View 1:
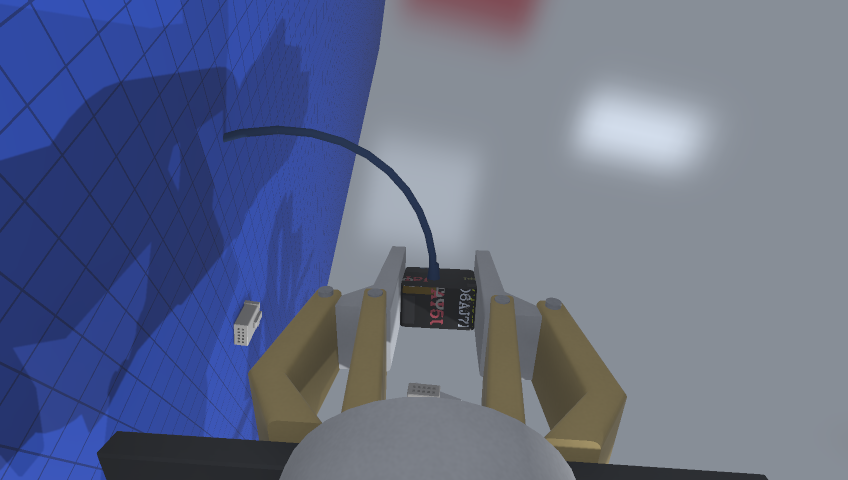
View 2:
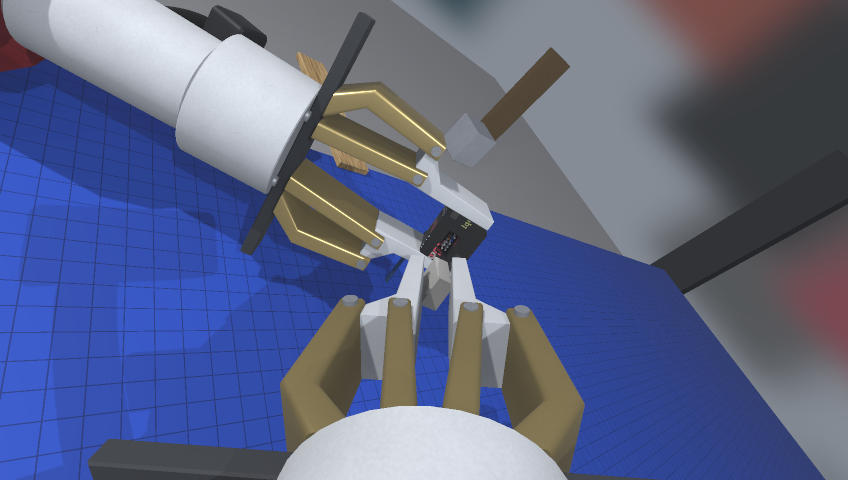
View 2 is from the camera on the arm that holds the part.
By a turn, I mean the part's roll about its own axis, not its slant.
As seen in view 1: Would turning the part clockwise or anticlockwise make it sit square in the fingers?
Clockwise

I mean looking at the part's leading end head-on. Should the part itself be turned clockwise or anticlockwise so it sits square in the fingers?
Clockwise
